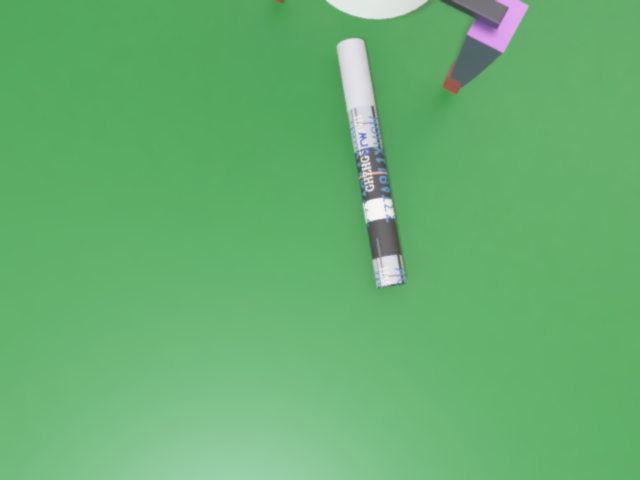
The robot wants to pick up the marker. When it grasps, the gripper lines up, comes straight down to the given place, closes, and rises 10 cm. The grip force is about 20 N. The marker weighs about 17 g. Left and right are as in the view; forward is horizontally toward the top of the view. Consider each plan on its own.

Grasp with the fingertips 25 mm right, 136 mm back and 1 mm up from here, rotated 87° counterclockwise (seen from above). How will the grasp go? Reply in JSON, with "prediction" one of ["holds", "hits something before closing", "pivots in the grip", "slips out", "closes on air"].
{"prediction": "slips out"}

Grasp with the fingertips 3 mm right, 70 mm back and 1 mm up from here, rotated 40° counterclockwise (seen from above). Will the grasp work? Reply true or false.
true

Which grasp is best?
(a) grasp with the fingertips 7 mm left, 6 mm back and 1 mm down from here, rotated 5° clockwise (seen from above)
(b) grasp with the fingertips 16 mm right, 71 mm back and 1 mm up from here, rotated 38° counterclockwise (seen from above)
(b)

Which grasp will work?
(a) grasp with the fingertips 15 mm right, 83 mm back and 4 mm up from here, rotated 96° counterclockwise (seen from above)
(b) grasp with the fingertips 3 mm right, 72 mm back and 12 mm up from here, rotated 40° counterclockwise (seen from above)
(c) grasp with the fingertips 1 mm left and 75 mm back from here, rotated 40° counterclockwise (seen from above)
(c)

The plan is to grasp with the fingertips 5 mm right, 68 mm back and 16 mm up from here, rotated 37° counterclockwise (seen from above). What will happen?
The fingers miss it, and close on air.
